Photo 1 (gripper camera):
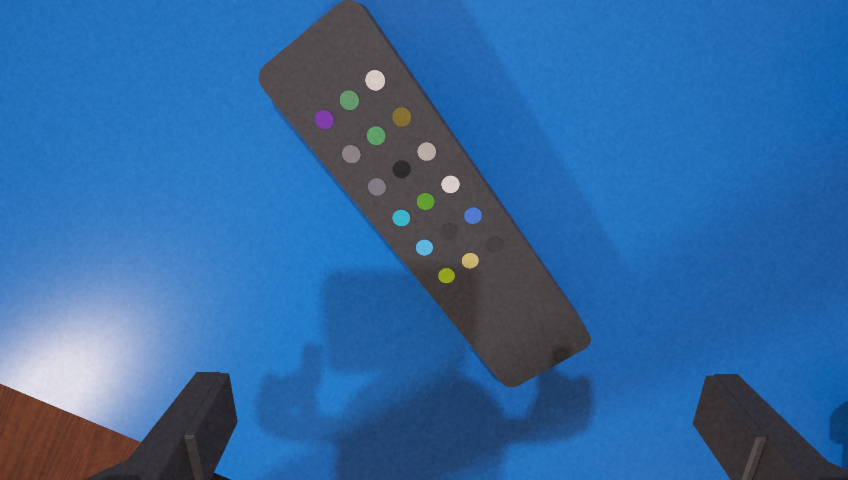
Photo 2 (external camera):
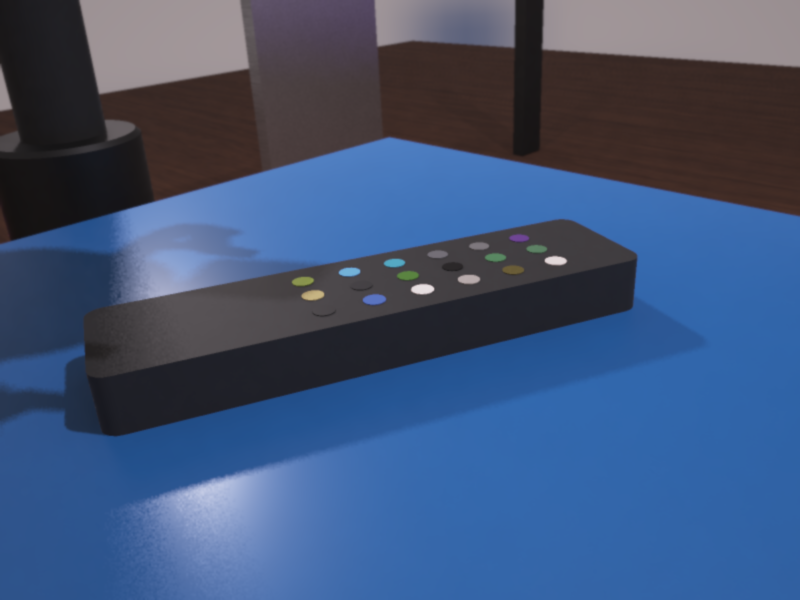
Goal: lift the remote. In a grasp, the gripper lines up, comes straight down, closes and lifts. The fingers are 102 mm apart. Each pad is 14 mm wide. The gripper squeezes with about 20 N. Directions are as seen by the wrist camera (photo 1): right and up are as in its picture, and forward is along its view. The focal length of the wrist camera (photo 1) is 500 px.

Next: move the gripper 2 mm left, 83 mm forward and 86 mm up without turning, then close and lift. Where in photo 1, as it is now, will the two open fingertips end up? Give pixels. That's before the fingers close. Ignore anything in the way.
[311, 106] and [576, 108]

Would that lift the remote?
No.
